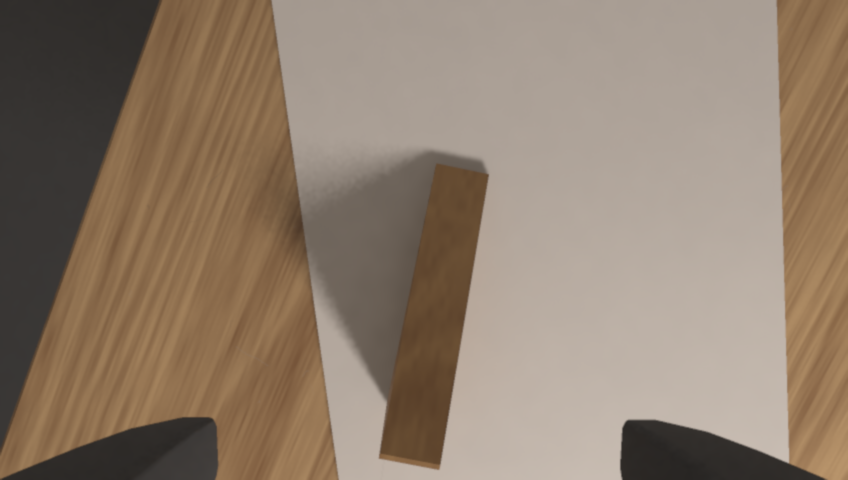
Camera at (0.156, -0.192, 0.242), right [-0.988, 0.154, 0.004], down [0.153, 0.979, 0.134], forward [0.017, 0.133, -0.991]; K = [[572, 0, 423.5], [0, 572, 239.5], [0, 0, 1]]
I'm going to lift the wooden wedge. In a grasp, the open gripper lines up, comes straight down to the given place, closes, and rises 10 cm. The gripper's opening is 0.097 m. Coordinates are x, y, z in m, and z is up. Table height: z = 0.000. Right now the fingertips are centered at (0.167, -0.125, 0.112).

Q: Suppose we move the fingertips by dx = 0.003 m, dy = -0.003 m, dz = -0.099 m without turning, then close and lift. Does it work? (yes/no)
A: yes

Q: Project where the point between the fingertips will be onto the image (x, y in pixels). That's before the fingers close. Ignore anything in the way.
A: (412, 323)

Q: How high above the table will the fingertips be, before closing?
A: 0.013 m

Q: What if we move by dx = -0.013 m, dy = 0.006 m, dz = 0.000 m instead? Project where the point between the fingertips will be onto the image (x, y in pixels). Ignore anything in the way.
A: (475, 462)

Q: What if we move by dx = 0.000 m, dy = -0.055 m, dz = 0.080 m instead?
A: (320, 308)

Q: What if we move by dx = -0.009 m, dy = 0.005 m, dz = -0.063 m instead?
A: (446, 368)
